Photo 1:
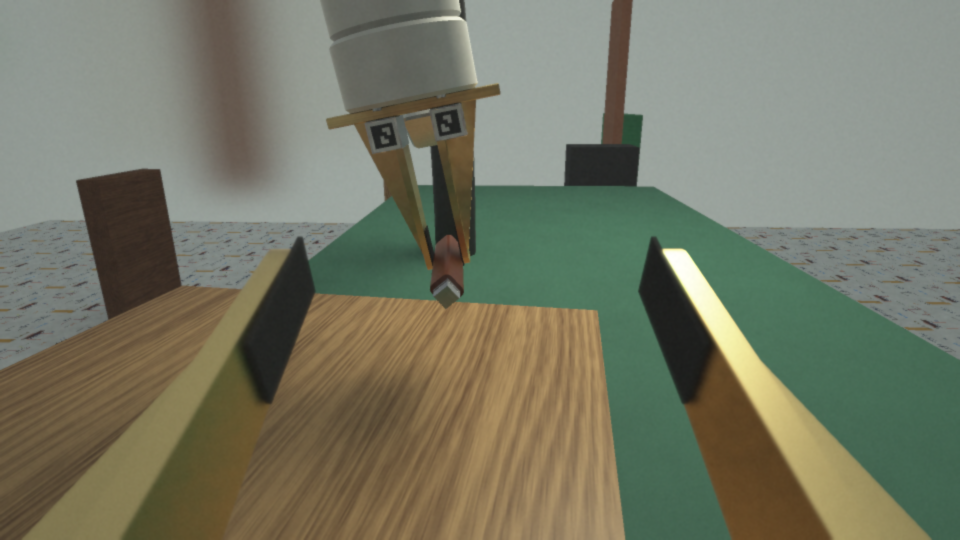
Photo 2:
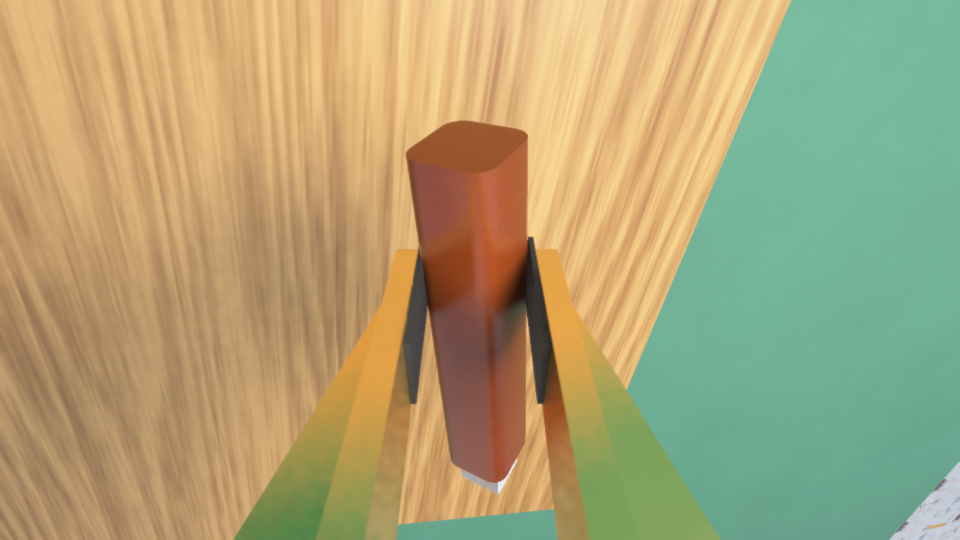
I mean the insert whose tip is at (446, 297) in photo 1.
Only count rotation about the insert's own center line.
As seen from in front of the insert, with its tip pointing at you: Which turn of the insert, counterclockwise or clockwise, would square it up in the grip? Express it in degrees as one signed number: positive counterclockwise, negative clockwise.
-29
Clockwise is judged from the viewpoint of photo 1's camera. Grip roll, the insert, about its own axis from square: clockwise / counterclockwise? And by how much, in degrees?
29 deg counterclockwise
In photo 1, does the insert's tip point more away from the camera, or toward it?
toward
